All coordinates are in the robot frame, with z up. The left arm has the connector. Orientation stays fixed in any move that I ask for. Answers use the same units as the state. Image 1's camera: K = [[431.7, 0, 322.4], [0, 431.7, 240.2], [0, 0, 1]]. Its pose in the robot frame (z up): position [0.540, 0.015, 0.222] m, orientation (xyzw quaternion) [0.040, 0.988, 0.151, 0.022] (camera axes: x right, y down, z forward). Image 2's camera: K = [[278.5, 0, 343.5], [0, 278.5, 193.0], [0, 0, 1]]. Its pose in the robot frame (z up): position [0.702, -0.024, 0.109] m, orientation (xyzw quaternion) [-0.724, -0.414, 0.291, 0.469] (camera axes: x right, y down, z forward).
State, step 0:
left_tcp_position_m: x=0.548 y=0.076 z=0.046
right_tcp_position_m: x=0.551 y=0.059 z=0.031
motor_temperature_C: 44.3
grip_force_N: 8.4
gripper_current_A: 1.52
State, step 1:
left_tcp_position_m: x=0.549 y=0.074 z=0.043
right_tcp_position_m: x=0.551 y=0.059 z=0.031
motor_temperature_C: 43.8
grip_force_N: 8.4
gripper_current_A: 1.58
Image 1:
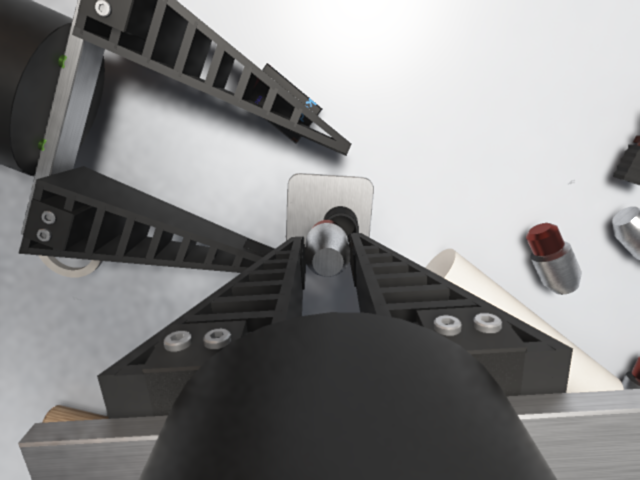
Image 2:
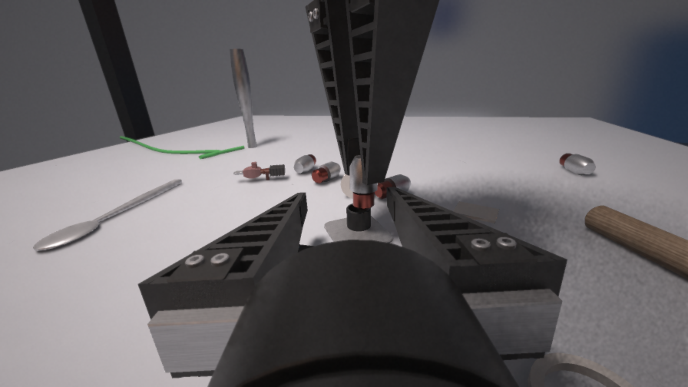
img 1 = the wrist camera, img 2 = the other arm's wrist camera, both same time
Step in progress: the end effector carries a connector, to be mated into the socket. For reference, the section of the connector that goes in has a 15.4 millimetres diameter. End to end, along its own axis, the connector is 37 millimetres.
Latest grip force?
8.4 N
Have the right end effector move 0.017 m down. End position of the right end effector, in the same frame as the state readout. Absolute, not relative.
x=0.551 y=0.059 z=0.014
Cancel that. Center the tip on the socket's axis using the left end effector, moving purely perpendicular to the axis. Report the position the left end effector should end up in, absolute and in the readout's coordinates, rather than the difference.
x=0.542 y=0.074 z=0.043
